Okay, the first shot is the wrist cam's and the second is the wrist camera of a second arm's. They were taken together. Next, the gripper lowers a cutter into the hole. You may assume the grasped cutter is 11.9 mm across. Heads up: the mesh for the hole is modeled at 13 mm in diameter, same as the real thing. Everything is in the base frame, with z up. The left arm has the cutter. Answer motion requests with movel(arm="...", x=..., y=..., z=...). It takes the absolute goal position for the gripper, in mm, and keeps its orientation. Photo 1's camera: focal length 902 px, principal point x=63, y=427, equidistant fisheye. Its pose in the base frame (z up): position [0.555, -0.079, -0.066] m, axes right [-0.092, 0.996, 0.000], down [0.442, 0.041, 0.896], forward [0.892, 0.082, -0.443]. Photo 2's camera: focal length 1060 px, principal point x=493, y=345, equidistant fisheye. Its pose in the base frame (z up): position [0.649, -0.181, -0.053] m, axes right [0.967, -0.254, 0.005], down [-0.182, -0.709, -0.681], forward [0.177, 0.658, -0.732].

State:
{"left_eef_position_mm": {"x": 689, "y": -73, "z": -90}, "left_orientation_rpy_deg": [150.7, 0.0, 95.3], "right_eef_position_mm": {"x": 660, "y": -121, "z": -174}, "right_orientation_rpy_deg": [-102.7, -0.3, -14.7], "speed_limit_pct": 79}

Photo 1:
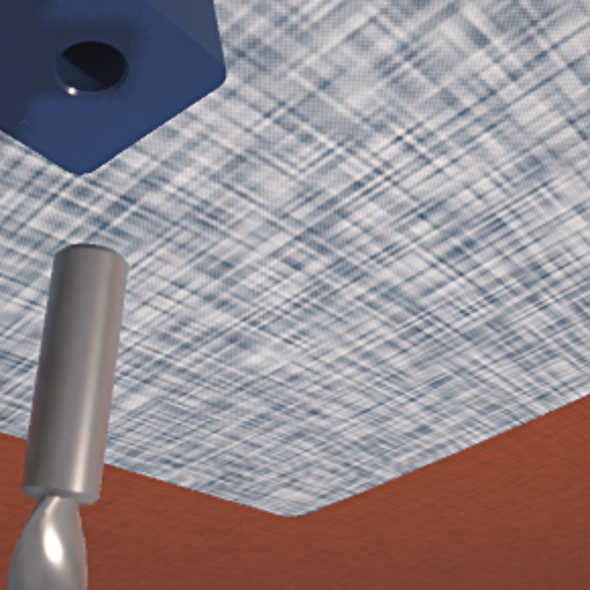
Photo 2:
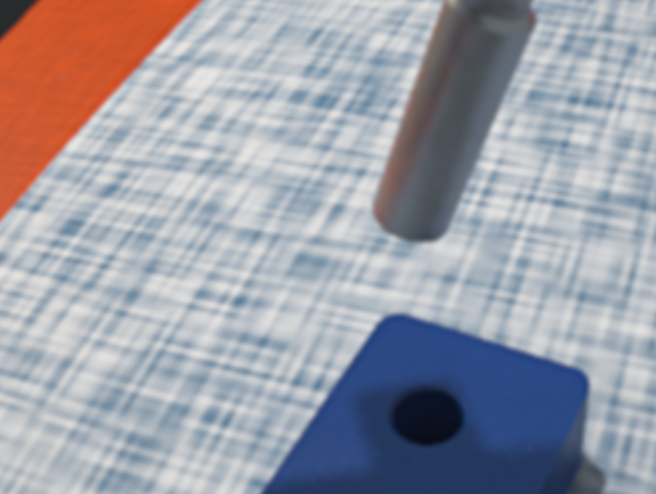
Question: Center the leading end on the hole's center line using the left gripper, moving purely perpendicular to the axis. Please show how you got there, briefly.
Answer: Now at {"x": 689, "y": -73, "z": -90}
Move by {"x": 1, "y": 1, "z": 0}
x: 689 + 1 = 690
y: -73 + 1 = -72
z: -90 + 0 = -90
Final answer: movel(arm="left", x=690, y=-72, z=-90)

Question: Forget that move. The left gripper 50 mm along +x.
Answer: movel(arm="left", x=739, y=-73, z=-90)
